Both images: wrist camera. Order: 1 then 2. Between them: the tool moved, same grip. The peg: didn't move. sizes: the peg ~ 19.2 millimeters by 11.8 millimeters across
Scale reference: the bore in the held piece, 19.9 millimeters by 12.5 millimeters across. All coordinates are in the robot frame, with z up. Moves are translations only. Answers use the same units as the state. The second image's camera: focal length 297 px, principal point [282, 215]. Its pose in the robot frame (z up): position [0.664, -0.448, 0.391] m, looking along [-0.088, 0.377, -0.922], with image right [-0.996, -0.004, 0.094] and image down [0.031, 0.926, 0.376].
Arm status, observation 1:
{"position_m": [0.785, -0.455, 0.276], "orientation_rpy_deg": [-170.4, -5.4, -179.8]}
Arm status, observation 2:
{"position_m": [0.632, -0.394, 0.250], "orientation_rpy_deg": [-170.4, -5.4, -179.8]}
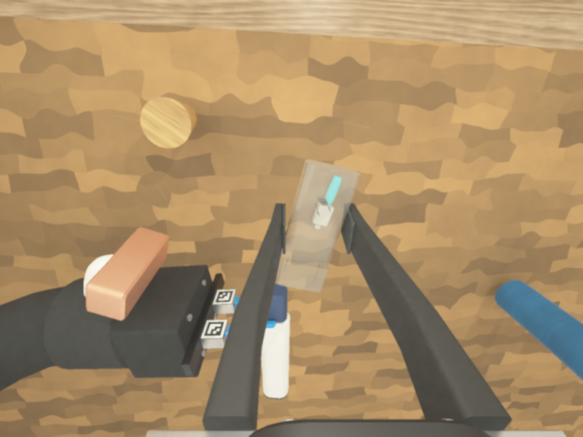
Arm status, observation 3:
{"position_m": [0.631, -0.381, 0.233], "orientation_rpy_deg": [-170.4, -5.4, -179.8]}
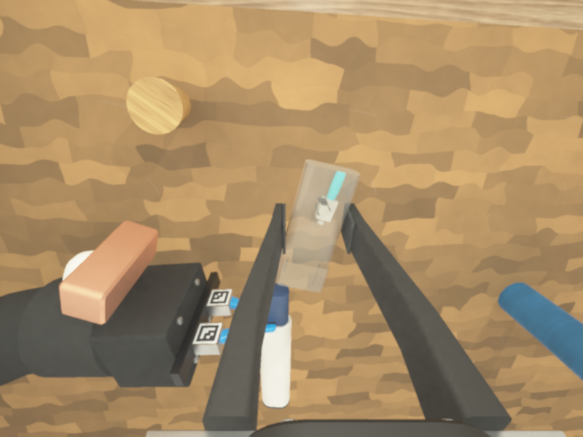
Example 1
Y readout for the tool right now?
-0.381
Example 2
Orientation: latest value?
[-170.4, -5.4, -179.8]
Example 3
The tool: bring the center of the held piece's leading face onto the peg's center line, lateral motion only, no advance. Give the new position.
[0.646, -0.381, 0.232]
